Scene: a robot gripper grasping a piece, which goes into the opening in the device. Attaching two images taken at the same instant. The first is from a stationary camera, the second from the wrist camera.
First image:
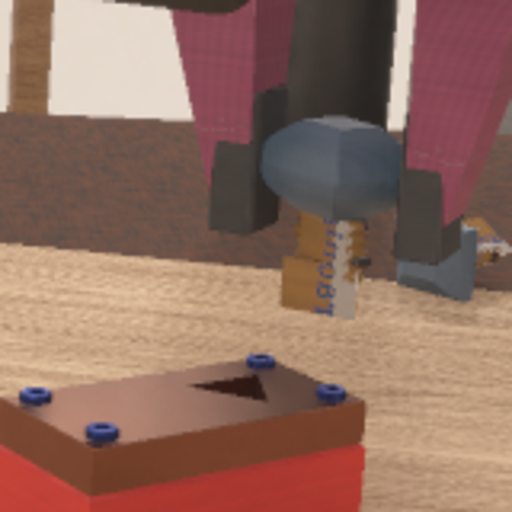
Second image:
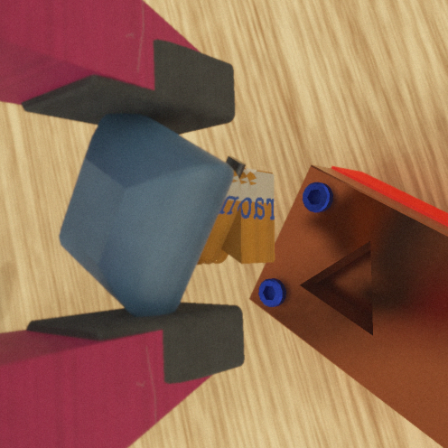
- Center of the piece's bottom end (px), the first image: [325, 309]
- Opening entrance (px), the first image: [237, 387]
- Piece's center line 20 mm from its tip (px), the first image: [333, 218]
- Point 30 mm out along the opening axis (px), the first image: [247, 251]
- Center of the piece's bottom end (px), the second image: [254, 218]
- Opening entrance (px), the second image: [346, 287]
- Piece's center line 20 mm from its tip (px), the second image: [187, 215]
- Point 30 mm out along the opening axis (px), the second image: [265, 300]
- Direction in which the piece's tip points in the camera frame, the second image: [0.67, 0.01, 0.74]
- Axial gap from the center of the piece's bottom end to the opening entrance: 1.7 cm
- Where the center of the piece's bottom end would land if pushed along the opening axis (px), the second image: [299, 219]
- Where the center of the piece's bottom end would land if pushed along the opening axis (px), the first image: [318, 386]
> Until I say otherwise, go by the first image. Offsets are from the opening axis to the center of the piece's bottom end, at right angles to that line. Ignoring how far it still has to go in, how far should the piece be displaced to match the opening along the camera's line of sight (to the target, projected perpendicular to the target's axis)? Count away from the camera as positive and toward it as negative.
-5 mm
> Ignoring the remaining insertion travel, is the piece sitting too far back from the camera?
Yes.
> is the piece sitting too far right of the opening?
yes
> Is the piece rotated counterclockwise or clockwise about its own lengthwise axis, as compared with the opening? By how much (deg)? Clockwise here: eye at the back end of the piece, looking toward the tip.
1° clockwise
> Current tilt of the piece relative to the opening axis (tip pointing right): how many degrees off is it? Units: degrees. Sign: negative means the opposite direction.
0
